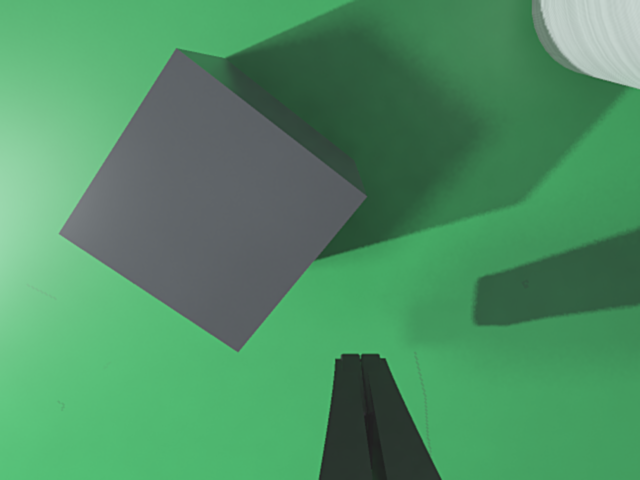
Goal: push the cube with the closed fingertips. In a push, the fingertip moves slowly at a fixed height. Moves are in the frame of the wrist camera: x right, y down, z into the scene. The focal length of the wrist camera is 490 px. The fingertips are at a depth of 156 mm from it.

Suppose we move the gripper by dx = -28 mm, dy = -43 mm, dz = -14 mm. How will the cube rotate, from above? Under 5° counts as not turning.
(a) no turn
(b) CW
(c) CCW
a

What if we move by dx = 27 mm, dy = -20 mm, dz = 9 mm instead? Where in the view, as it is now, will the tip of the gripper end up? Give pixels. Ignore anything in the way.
(438, 312)

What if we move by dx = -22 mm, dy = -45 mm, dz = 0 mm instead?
(291, 237)

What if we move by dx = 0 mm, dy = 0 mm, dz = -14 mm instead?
(363, 391)
